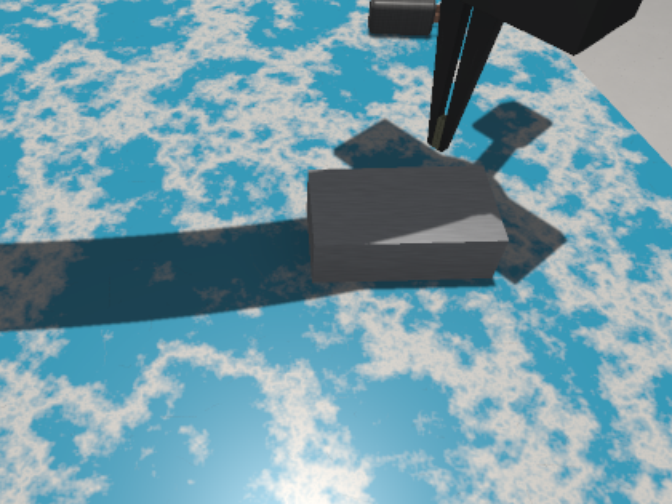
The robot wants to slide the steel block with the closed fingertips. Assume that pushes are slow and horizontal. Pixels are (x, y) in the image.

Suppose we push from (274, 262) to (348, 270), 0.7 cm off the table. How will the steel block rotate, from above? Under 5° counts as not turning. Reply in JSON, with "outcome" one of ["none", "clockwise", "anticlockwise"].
{"outcome": "anticlockwise"}
